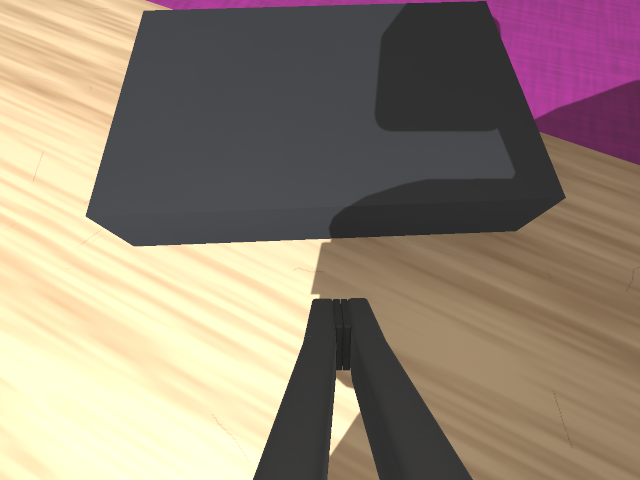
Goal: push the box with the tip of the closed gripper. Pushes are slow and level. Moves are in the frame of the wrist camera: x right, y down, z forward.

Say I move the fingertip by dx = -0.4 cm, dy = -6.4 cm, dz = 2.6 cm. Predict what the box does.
It slides along with almost no turn.

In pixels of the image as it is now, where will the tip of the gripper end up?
[325, 149]

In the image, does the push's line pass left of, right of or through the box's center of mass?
Through it
